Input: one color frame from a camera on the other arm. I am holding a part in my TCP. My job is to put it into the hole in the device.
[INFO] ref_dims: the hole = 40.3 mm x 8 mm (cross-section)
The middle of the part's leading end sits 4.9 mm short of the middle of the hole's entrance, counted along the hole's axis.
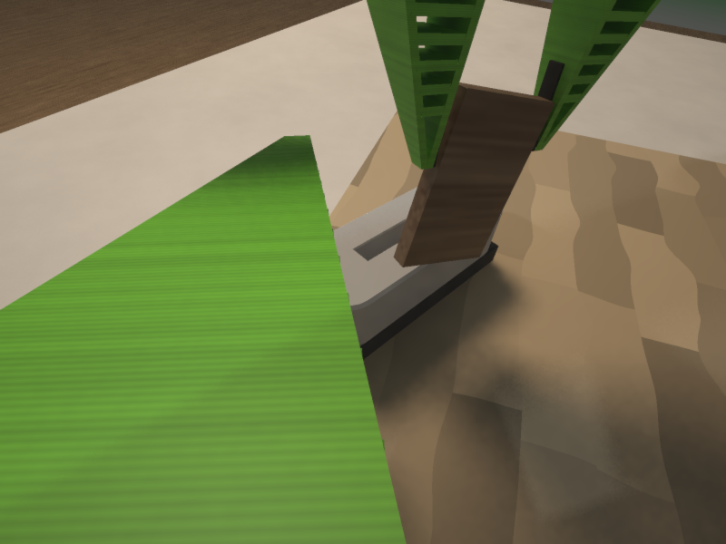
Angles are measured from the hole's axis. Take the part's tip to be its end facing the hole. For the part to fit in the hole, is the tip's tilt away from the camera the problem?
No

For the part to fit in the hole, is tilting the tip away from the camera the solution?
Yes

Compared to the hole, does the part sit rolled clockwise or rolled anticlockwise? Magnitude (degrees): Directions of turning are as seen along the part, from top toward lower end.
clockwise, 15°

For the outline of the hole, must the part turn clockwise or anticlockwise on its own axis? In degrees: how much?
anticlockwise, 15°

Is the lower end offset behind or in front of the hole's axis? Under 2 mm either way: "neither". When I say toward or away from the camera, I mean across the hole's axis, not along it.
in front

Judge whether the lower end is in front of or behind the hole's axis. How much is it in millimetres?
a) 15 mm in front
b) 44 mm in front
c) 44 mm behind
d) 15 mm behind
a

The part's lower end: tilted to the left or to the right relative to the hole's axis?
left

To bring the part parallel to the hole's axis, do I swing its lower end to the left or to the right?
right

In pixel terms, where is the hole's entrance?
[396, 234]

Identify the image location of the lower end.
[438, 257]

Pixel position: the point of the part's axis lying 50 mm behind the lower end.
[492, 128]

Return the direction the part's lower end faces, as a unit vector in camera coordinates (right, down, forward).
[-0.24, 0.79, 0.56]

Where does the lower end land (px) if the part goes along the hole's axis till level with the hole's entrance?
[435, 266]
